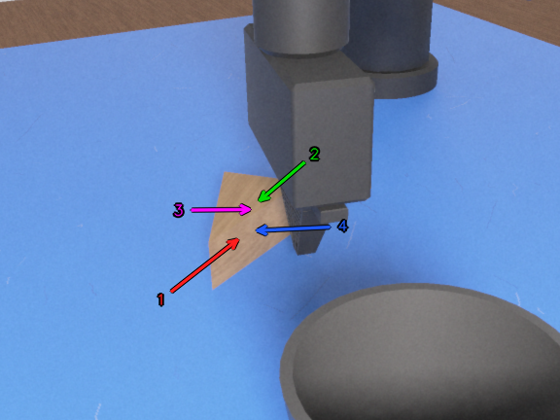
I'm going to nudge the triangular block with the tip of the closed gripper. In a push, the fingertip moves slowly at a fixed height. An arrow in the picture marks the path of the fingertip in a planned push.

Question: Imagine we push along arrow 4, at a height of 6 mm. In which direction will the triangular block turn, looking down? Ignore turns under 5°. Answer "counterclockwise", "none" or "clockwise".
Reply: counterclockwise
